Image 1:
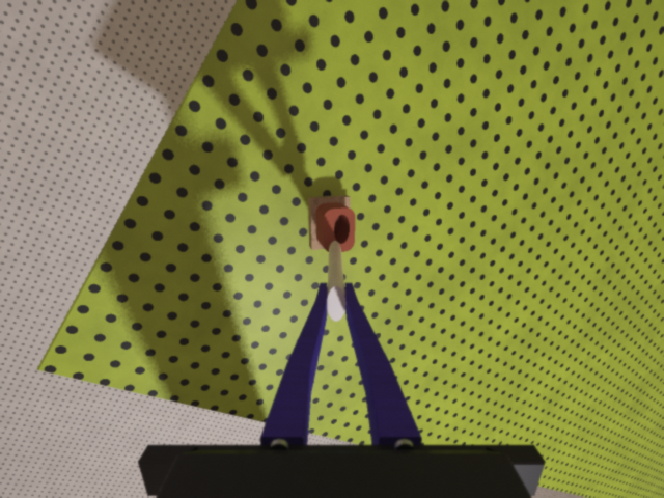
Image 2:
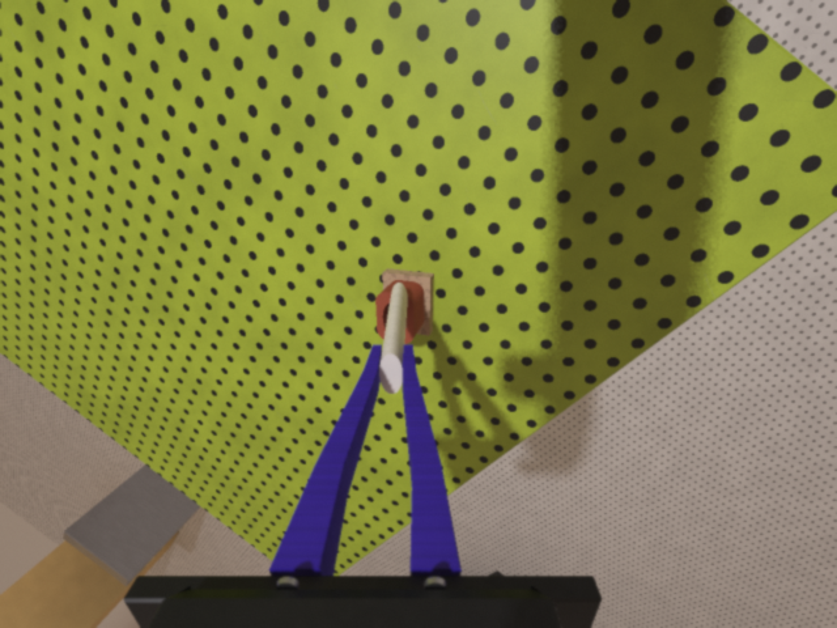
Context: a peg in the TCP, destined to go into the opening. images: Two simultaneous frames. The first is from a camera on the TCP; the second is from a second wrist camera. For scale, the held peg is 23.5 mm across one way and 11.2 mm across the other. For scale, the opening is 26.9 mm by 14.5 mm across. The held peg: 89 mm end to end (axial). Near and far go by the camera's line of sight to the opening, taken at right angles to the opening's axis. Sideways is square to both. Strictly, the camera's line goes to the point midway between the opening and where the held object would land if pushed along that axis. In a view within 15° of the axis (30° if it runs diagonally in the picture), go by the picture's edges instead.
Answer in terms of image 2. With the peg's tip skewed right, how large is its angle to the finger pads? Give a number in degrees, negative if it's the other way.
0
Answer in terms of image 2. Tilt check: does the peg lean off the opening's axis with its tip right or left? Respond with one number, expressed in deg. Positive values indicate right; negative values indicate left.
-14
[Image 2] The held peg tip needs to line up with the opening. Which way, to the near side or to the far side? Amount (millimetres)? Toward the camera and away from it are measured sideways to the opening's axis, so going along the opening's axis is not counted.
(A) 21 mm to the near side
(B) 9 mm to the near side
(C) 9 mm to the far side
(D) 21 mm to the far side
D
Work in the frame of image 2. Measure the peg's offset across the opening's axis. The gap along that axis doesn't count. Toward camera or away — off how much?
21 mm toward the camera.
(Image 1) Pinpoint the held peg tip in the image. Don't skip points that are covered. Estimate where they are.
[335, 253]
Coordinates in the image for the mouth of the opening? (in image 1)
[341, 229]
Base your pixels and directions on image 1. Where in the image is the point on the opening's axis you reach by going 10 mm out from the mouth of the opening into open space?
[345, 232]
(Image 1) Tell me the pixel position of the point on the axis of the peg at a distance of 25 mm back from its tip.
[335, 264]
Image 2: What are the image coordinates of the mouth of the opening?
[392, 319]
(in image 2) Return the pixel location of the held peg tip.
[399, 298]
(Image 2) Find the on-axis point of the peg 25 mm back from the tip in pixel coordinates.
[397, 314]
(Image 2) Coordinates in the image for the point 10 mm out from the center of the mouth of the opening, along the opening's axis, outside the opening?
[386, 325]
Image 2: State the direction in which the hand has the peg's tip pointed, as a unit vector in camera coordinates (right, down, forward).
[0.00, -0.45, 0.90]
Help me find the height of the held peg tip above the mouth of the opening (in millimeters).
5
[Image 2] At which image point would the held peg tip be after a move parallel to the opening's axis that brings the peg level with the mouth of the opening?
[401, 295]
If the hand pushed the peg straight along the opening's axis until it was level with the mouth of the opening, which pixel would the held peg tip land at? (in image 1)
[333, 251]
